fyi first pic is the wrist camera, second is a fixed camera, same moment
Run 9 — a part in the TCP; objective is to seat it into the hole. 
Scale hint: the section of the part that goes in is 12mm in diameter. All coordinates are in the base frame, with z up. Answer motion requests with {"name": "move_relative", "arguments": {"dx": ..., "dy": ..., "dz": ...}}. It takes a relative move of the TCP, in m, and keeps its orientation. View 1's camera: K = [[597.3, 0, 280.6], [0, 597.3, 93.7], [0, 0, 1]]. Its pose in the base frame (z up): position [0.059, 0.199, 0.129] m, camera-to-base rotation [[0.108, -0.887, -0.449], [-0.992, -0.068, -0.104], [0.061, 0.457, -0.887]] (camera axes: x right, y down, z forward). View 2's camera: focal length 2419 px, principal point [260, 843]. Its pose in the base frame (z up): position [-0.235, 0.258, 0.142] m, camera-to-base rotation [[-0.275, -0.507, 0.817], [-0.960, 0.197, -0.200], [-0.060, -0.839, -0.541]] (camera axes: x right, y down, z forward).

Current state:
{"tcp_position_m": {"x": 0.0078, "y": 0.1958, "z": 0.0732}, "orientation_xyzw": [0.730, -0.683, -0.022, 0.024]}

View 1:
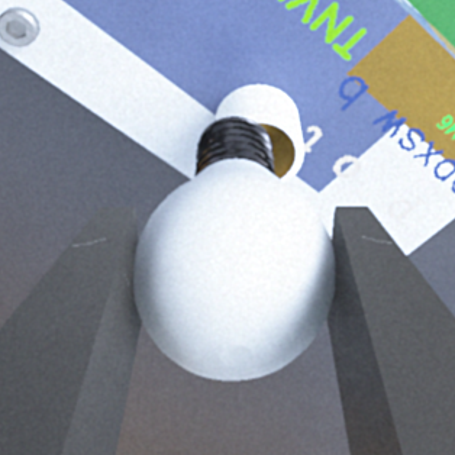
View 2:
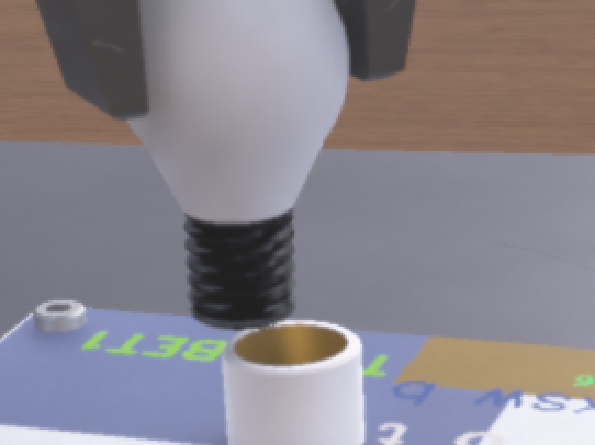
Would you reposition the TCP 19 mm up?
{"name": "move_relative", "arguments": {"dx": 0.0000, "dy": 0.0000, "dz": 0.0190}}
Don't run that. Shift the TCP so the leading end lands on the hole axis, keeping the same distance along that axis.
{"name": "move_relative", "arguments": {"dx": -0.0035, "dy": -0.0042, "dz": 0.0000}}
